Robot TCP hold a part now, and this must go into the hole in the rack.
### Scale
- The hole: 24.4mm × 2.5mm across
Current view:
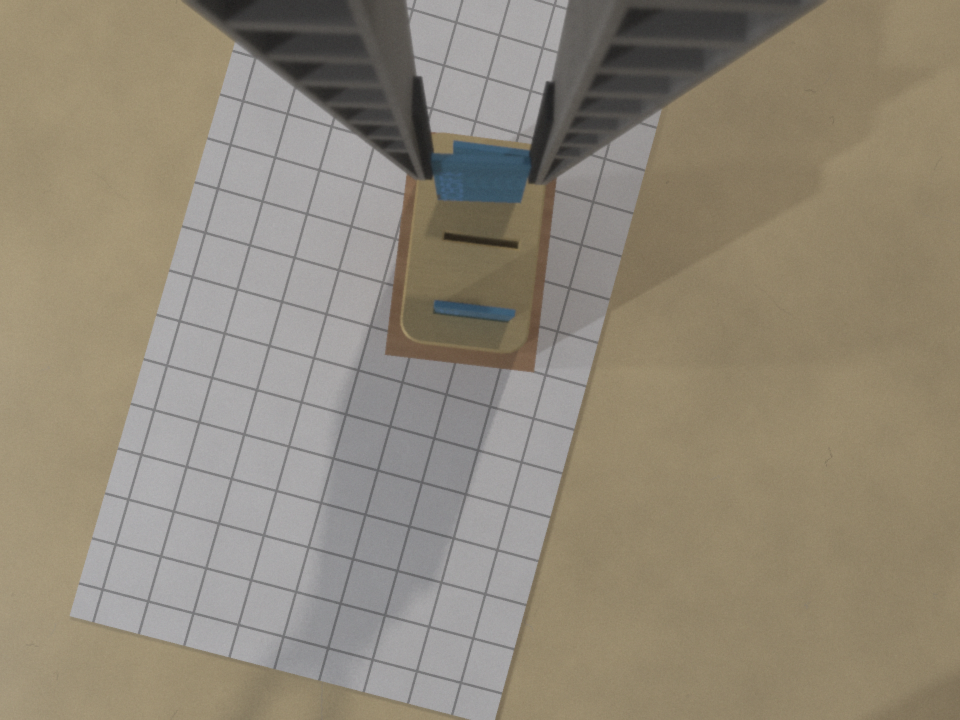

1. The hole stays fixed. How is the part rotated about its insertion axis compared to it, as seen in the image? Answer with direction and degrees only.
counterclockwise 5 degrees
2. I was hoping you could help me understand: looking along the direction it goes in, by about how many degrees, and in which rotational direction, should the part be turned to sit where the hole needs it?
5° clockwise
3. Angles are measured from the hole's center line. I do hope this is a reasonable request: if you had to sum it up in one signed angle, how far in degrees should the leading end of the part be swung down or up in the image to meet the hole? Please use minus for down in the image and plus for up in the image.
+3°
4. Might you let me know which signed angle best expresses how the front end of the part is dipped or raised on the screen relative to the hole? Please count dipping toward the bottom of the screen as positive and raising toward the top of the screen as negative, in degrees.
+3°
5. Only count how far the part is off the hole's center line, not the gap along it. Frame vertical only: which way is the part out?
Toward the top
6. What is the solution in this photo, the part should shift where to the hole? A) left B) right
B
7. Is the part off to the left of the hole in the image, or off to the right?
It's off to the left.
